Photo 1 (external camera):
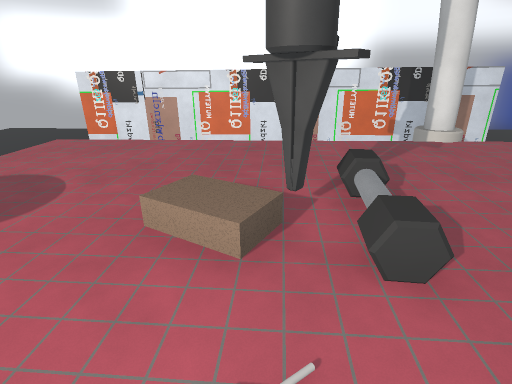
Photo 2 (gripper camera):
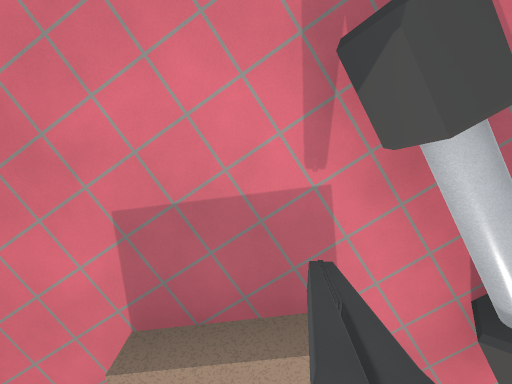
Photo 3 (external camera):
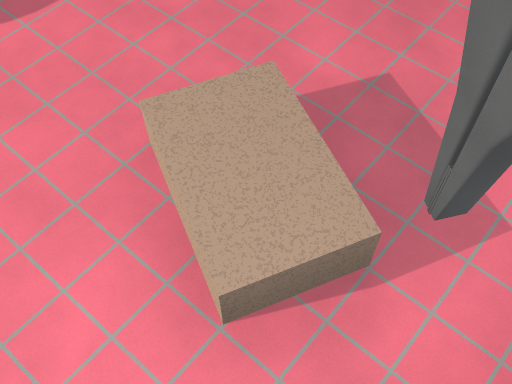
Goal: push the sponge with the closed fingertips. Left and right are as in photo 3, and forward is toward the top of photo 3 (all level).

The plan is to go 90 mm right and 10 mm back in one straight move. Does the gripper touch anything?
Yes.
